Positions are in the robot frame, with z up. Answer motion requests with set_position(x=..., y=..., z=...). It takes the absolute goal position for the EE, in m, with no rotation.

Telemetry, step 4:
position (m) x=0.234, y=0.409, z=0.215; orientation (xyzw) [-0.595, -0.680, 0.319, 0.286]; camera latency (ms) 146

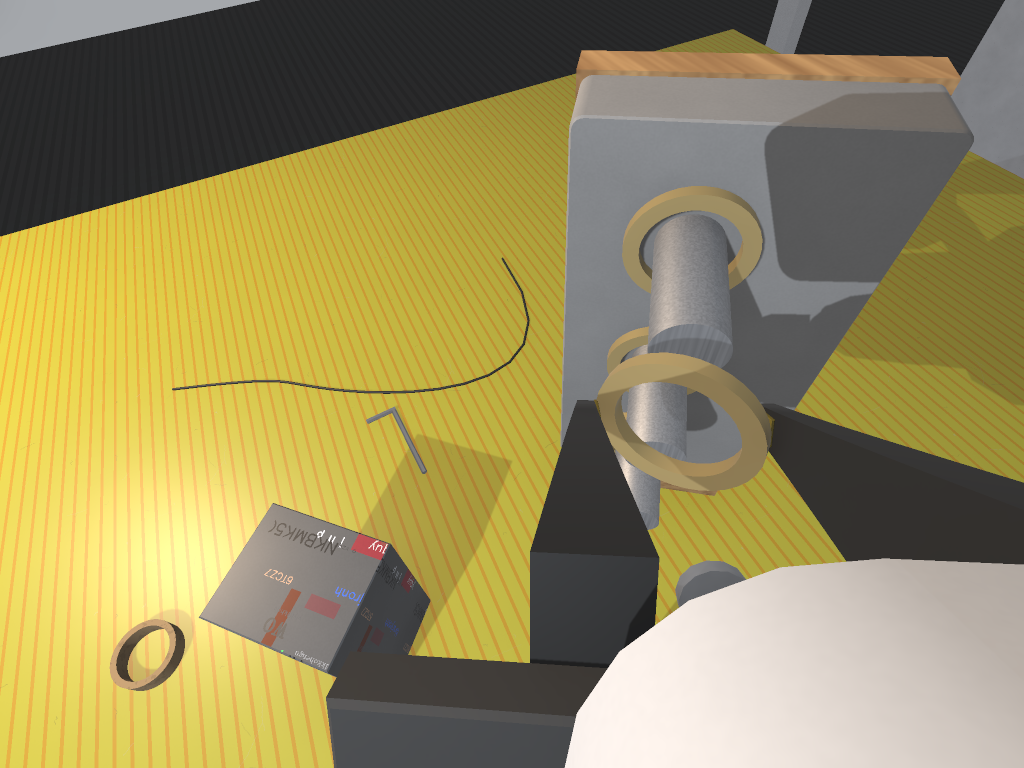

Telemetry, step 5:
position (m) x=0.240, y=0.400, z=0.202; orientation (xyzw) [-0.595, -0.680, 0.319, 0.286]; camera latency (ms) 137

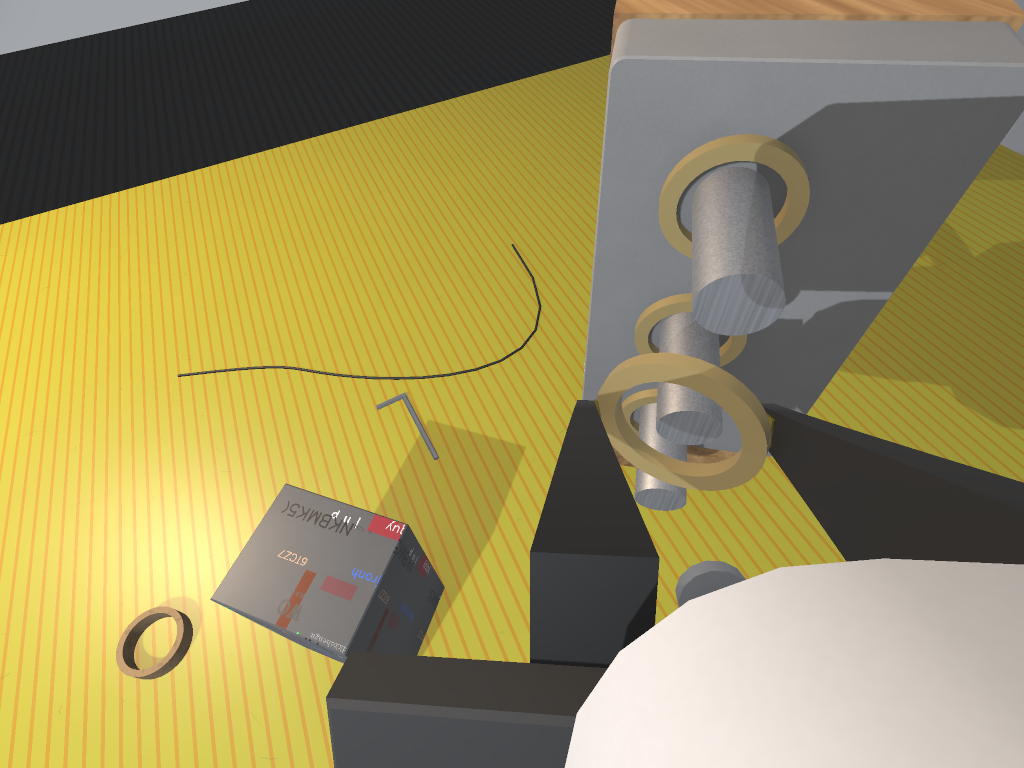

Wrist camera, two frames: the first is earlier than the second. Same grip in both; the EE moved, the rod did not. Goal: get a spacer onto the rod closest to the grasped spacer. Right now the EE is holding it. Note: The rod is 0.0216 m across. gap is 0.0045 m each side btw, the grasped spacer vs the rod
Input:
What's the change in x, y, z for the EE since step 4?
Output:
x=0.006, y=-0.009, z=-0.013
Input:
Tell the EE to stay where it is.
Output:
set_position(x=0.240, y=0.400, z=0.202)
